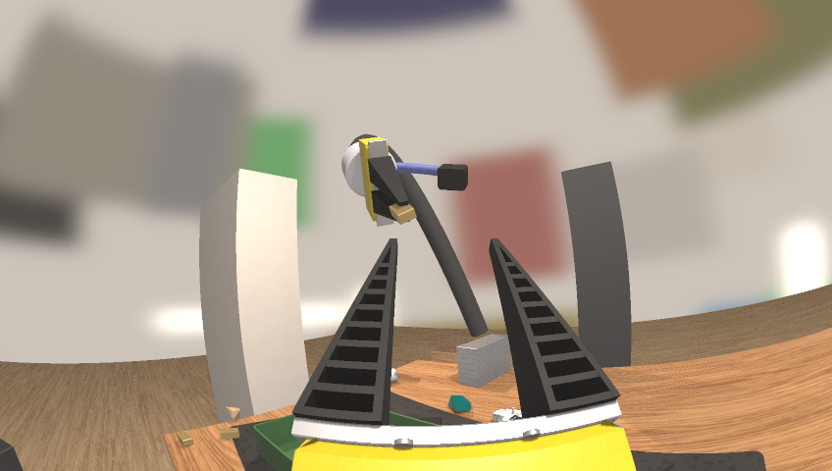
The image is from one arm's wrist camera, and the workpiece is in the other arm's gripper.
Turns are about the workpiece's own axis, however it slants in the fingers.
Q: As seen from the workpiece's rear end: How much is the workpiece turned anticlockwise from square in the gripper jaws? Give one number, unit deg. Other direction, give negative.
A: -14
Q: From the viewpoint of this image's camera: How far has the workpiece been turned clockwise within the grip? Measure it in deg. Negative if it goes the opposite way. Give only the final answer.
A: -14
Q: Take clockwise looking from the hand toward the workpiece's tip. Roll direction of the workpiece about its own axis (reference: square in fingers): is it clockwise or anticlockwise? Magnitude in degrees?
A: 14° clockwise
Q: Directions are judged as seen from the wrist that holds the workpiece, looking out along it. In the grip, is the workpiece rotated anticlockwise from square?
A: No
